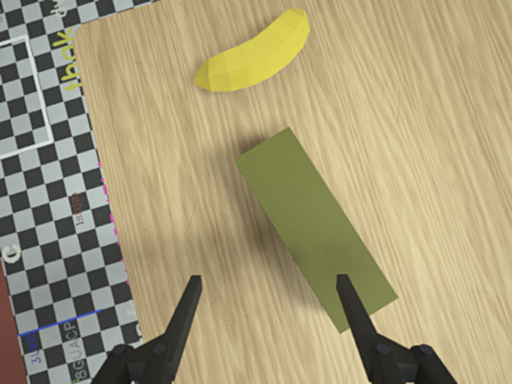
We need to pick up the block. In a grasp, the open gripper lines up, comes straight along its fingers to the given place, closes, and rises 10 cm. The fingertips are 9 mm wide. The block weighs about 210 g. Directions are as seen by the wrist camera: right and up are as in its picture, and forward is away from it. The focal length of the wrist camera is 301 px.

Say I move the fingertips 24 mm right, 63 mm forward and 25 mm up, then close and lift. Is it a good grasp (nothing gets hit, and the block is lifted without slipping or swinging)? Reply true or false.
false

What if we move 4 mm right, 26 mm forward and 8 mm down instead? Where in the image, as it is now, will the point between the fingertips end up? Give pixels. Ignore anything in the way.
(273, 282)

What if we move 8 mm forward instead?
(268, 277)

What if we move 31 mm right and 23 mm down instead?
(327, 326)

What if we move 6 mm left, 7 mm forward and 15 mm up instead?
(257, 250)

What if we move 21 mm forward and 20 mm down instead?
(267, 304)

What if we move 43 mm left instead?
(185, 281)

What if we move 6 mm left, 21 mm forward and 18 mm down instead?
(257, 301)

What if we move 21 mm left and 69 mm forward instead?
(236, 254)
